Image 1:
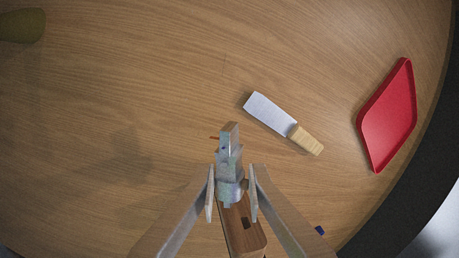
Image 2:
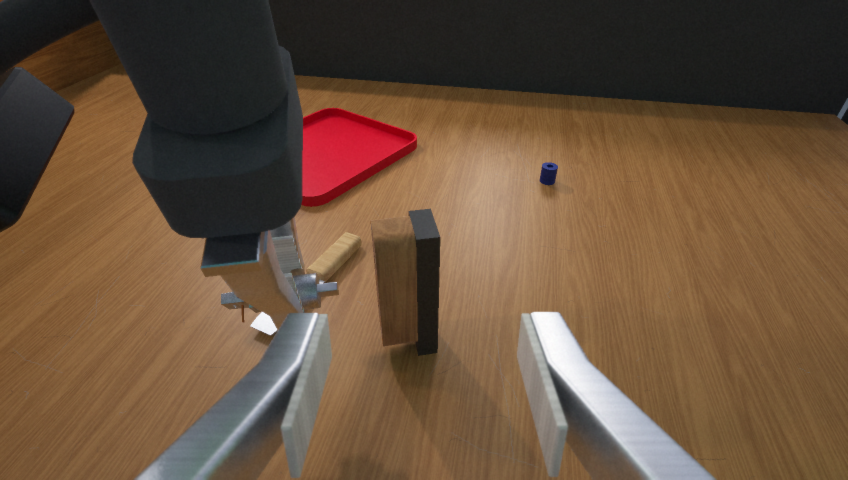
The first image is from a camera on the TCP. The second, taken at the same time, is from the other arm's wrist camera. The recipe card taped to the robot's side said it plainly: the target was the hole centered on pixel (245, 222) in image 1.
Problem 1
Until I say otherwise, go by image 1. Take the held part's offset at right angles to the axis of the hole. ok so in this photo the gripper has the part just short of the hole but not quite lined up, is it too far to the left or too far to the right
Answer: too far to the left

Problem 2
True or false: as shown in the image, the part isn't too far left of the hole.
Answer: False

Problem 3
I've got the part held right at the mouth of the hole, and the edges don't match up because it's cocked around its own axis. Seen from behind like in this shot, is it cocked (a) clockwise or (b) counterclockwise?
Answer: a

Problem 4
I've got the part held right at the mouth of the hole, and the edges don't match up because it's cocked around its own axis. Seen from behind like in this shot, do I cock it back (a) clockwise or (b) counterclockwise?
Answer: b

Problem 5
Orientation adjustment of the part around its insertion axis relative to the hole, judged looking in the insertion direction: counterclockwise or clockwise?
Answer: counterclockwise

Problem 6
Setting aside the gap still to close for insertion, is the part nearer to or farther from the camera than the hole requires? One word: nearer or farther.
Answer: farther

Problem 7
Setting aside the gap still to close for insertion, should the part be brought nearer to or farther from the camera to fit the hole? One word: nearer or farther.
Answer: nearer

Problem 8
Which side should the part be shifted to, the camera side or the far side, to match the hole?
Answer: The camera side, 1.8 mm.
